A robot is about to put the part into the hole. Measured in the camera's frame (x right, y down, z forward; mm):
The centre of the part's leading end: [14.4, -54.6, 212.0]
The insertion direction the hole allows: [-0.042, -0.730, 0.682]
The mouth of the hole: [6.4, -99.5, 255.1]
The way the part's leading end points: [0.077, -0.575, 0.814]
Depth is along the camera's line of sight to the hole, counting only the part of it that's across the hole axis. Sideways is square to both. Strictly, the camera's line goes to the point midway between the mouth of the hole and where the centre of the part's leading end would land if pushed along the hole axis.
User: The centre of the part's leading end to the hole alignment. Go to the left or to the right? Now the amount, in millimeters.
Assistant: 5 mm left
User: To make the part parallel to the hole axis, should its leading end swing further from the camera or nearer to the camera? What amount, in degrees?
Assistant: 13° nearer
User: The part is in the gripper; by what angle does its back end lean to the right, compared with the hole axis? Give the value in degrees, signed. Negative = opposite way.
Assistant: -5
